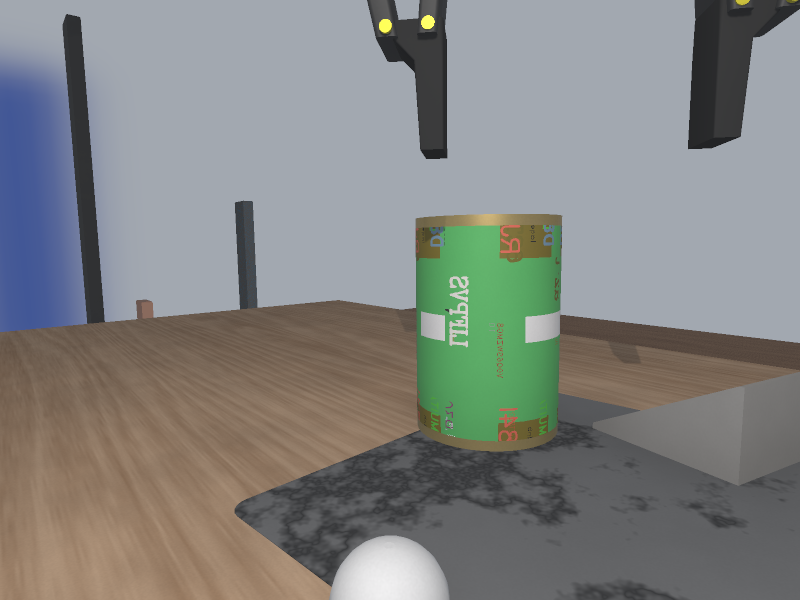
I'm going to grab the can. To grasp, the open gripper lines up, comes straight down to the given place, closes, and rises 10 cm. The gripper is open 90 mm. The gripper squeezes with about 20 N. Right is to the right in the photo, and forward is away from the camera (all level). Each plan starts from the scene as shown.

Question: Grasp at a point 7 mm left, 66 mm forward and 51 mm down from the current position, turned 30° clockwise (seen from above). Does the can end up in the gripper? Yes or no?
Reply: No

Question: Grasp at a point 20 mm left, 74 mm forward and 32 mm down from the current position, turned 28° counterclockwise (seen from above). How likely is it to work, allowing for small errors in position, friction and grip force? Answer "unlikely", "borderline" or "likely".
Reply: likely

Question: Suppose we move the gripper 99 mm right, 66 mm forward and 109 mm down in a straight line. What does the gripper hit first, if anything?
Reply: The can

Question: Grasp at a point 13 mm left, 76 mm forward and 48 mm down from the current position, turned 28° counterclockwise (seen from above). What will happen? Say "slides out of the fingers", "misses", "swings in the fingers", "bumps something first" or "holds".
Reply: holds

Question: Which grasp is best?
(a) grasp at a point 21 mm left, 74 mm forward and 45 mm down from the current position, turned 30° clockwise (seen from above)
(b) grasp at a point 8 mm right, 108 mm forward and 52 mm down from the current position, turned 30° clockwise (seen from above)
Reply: (a)

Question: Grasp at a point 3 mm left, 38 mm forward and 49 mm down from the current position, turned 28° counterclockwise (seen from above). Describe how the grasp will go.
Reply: It slips out as the fingers close.

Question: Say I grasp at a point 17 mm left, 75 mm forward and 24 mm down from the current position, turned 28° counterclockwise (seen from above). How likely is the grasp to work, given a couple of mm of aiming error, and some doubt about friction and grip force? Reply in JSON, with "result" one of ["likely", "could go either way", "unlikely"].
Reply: {"result": "likely"}

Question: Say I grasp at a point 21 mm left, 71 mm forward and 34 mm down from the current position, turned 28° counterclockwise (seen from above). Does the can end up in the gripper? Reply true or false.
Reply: true

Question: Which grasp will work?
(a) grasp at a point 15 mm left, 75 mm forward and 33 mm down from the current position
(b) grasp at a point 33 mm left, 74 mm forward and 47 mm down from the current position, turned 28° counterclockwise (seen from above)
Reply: (a)
